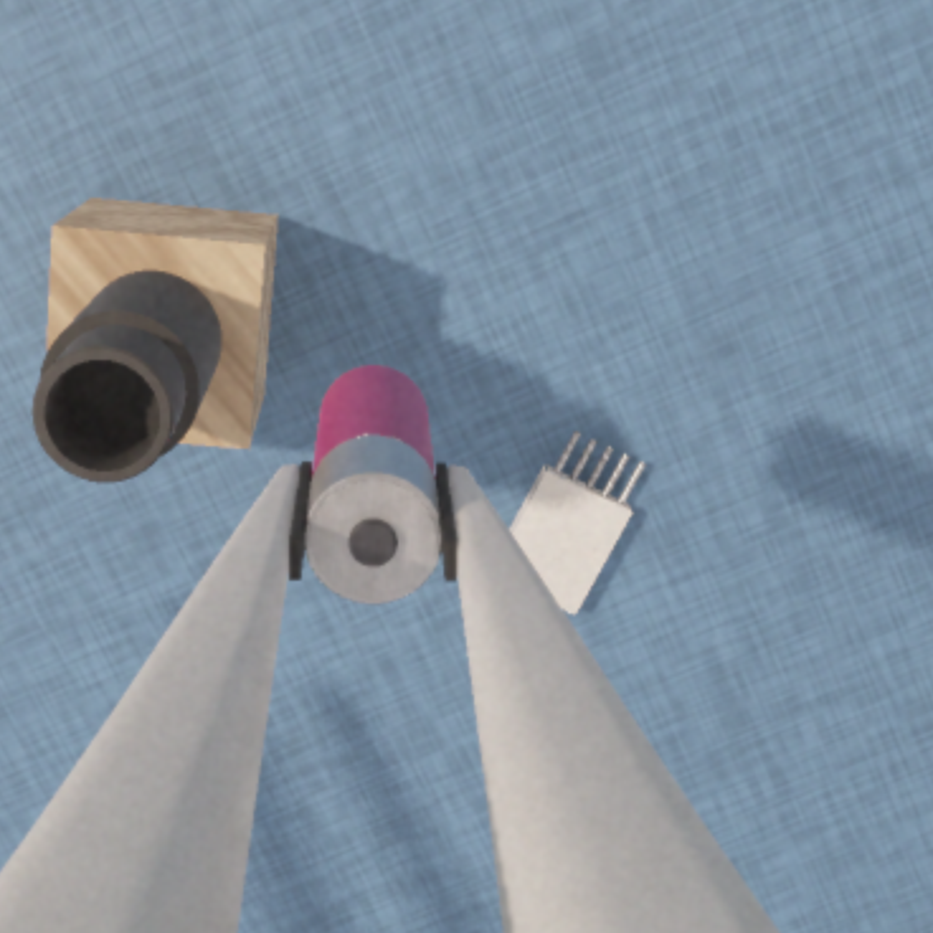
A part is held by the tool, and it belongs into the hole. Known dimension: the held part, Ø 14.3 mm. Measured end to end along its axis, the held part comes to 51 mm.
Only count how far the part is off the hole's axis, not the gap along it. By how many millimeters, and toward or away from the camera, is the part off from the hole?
12.8 mm toward the camera.
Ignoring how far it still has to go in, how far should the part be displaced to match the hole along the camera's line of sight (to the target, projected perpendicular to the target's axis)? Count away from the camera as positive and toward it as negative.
+12.8 mm
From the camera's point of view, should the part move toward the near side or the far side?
Toward the far side.
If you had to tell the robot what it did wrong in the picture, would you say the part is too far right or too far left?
I'd say it's too far right.
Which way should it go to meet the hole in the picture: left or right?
Left
